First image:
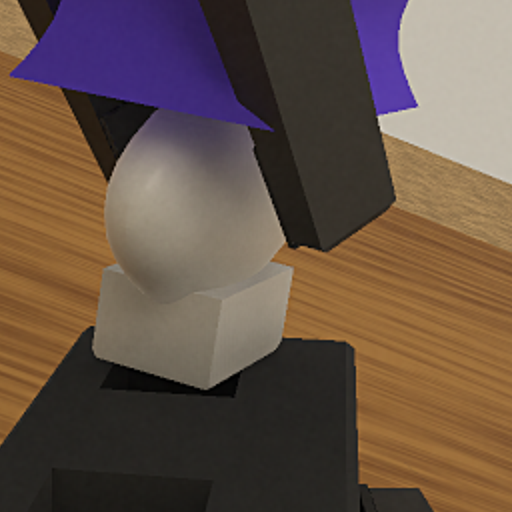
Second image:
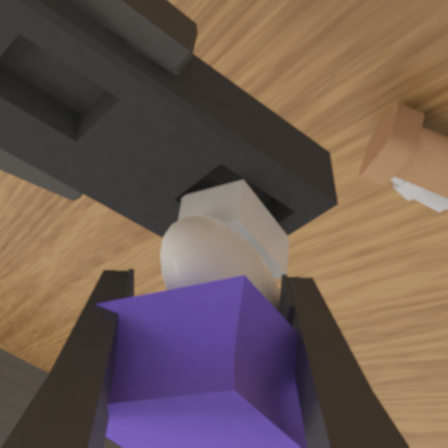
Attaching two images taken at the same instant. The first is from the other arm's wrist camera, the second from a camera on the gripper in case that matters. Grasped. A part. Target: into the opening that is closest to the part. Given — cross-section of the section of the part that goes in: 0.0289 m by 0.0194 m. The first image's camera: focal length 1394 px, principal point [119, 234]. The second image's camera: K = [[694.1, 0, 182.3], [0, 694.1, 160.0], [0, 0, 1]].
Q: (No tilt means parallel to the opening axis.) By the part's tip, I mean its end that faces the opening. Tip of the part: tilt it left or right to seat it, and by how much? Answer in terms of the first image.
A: Right by 7°
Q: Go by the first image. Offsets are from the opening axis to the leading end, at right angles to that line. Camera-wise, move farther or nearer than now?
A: Nearer
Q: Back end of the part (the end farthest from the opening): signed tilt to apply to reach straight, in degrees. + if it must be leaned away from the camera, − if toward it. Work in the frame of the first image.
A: 2°
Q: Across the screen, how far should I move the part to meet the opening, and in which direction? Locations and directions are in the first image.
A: 1.7 mm to the left
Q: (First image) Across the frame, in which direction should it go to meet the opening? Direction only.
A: left
